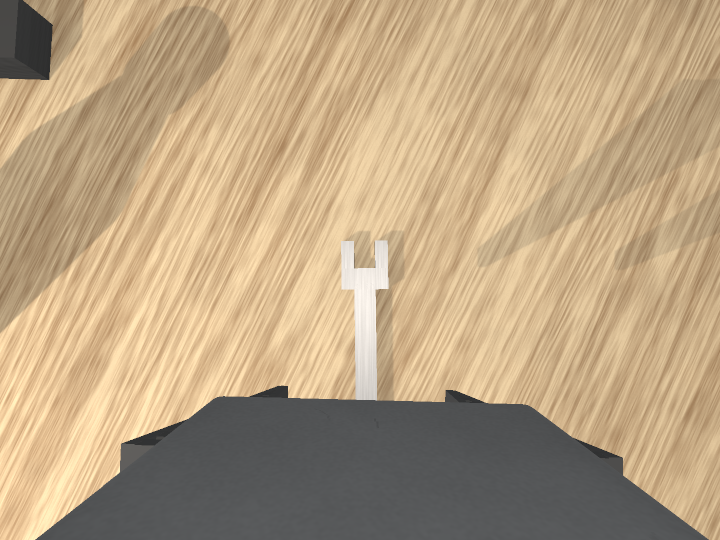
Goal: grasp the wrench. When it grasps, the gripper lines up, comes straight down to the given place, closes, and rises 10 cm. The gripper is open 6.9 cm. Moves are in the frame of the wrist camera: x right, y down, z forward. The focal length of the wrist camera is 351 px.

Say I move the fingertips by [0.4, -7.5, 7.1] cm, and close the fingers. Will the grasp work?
Yes
